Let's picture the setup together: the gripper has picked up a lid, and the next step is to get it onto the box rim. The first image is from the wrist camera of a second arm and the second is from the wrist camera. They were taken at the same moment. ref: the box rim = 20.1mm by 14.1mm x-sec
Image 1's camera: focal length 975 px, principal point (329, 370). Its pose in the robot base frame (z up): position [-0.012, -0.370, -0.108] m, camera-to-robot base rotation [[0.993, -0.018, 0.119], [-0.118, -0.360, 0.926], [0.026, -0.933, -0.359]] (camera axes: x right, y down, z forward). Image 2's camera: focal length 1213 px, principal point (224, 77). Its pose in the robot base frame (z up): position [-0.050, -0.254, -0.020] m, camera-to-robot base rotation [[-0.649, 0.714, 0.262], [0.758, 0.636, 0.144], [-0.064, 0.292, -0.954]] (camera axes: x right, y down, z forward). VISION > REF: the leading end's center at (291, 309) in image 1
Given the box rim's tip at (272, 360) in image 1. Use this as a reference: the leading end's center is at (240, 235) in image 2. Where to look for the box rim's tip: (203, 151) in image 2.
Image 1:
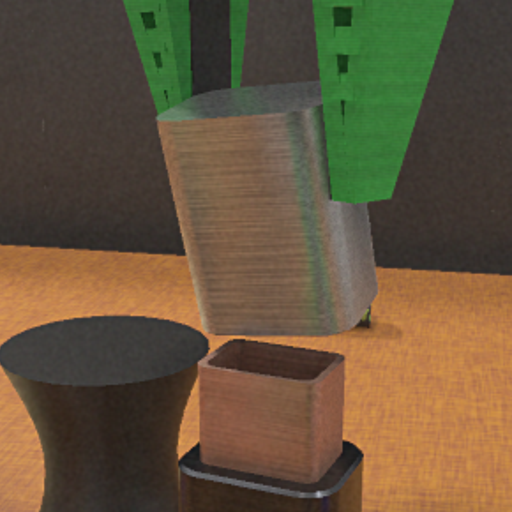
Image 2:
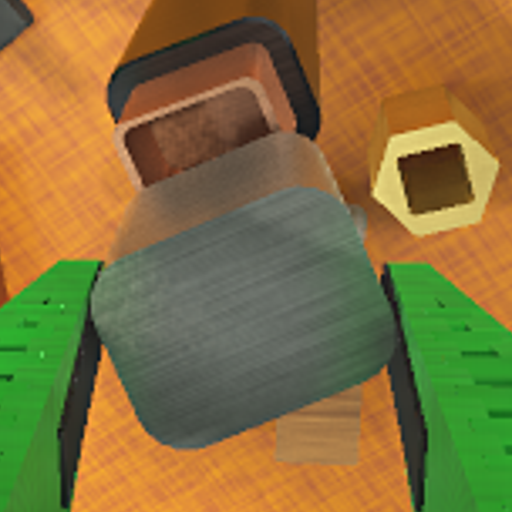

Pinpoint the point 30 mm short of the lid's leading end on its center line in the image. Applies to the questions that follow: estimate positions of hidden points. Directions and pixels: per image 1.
(258, 124)
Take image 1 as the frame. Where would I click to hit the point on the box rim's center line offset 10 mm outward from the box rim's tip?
(273, 297)
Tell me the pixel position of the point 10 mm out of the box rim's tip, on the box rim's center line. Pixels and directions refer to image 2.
(196, 181)
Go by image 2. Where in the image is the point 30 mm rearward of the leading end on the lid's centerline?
(243, 308)
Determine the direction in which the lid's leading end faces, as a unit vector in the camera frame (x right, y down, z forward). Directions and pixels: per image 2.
[0.00, -0.11, 0.99]
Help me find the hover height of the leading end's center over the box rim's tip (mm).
5.1 mm
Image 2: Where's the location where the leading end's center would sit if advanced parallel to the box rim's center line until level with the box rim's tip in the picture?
(242, 218)
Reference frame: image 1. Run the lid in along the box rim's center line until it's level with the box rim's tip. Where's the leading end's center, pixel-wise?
(290, 339)
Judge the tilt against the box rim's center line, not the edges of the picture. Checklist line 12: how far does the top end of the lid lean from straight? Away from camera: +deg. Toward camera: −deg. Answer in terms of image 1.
-5.3°
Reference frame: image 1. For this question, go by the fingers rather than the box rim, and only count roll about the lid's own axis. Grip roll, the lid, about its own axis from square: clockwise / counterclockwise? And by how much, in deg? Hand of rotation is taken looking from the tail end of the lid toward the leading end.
counterclockwise, 23.7 degrees
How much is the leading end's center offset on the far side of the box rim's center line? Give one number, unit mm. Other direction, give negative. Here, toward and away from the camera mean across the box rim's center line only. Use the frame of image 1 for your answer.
9.8
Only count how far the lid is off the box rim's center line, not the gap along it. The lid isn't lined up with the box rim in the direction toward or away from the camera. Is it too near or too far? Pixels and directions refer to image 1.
Too far
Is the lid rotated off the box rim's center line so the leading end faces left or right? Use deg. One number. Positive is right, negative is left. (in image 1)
10.0
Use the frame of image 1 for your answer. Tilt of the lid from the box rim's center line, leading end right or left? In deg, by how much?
right, 10.0 degrees
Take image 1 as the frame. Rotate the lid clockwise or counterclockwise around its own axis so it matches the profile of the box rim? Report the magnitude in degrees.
clockwise, 1.1 degrees
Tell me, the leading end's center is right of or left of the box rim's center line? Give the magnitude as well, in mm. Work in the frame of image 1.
right, 2.9 mm
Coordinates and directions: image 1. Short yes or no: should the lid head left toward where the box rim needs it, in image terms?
Yes
